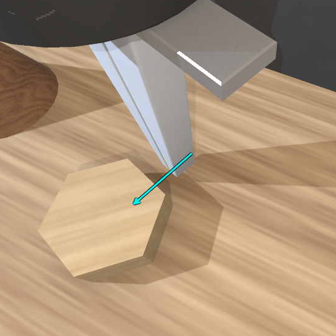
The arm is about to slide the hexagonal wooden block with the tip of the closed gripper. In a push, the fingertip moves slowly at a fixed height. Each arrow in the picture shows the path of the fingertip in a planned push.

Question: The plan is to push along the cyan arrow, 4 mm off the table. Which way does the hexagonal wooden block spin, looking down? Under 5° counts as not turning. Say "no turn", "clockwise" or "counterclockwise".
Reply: no turn
